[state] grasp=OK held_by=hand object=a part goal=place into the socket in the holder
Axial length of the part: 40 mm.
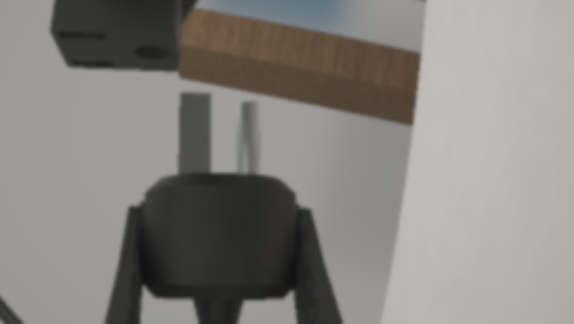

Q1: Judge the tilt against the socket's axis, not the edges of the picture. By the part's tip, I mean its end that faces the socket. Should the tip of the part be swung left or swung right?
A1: It should be swung right.
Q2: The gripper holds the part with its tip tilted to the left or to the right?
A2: The tip is tilted to the left.
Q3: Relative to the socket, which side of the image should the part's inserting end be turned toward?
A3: Right
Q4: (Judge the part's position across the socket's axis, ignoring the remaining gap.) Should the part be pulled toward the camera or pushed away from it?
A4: pulled
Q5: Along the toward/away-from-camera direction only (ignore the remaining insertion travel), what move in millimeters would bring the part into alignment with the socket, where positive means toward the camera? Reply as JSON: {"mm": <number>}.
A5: {"mm": 24.2}
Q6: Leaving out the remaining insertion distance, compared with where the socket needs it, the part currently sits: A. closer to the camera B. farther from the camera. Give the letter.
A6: B
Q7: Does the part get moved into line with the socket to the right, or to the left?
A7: left
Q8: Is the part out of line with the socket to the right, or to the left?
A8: right
